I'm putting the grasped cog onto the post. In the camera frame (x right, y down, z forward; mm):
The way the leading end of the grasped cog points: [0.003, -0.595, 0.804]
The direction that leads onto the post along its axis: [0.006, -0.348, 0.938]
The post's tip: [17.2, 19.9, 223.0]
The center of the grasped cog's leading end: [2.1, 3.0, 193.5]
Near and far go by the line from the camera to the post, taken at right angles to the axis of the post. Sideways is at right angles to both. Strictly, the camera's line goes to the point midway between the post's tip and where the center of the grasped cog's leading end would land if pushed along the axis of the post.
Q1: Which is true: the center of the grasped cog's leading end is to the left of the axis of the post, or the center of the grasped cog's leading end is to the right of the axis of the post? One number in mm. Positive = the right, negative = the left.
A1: -12.2

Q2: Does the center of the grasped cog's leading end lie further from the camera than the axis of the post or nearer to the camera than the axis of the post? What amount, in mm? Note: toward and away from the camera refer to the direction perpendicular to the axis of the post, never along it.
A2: nearer, 27.6 mm

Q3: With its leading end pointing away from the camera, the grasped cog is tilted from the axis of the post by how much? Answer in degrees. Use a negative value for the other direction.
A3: -16

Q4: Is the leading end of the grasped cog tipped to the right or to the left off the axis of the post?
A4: right
